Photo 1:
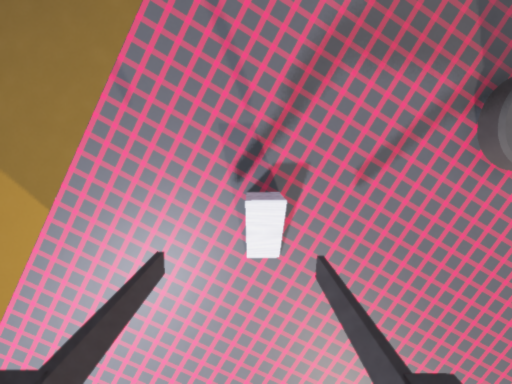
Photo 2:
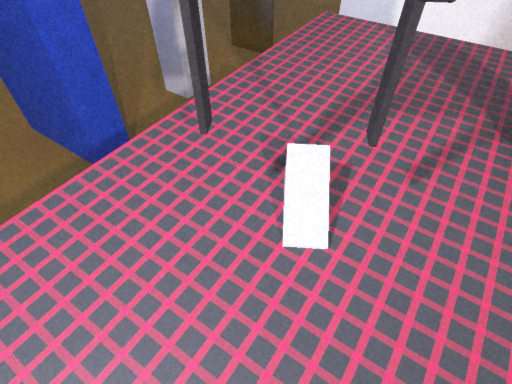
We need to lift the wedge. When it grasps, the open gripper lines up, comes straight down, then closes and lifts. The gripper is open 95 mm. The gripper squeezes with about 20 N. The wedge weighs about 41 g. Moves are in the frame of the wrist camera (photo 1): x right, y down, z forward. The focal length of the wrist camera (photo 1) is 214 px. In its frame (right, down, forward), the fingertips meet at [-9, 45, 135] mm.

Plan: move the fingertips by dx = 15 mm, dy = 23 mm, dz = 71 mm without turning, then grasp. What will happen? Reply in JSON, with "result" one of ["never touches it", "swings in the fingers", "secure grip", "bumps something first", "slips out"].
{"result": "never touches it"}

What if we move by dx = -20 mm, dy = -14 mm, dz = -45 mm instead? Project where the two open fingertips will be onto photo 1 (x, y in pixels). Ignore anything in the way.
[69, 263] and [298, 269]

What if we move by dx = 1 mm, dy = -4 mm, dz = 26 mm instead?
[181, 244] and [307, 248]
